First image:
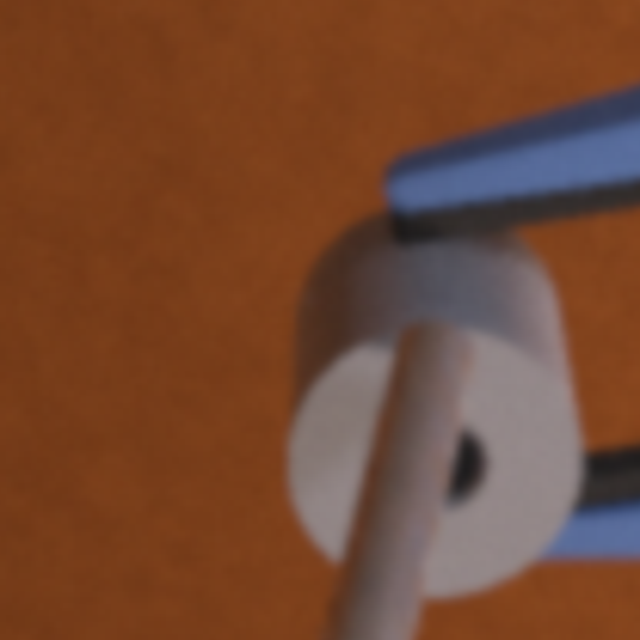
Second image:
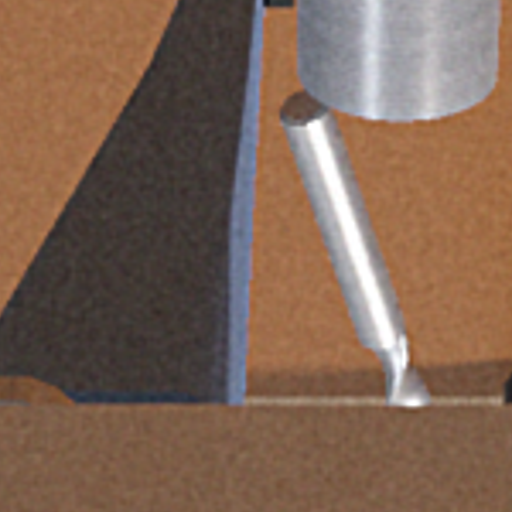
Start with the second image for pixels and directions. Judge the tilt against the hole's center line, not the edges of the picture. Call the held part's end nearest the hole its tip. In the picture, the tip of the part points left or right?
left
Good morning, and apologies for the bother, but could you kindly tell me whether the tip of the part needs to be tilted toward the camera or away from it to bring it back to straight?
Away
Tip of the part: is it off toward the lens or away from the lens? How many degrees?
Toward the lens, 13°
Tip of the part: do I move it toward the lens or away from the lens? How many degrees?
Away from the lens, 13°
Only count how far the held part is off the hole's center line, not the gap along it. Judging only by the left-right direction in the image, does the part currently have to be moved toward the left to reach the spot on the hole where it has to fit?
No
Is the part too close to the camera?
Yes.
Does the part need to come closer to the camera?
No.
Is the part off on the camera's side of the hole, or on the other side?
the camera's side
